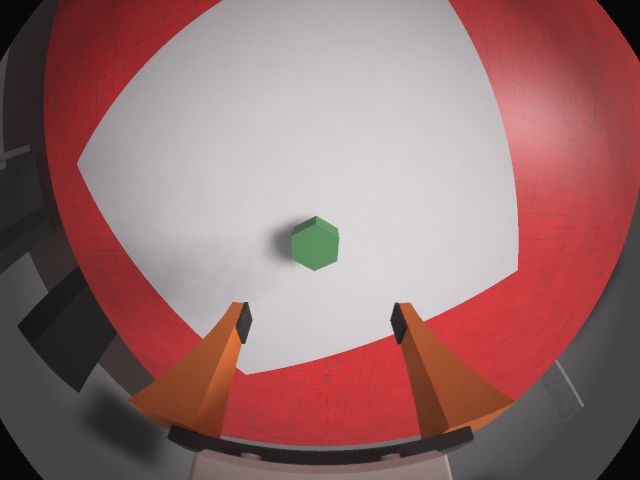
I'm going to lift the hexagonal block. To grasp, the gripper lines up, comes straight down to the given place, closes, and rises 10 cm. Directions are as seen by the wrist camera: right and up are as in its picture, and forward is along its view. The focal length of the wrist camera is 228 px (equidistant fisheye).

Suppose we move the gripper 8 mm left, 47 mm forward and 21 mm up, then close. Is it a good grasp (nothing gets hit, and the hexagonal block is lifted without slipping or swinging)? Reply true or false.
false
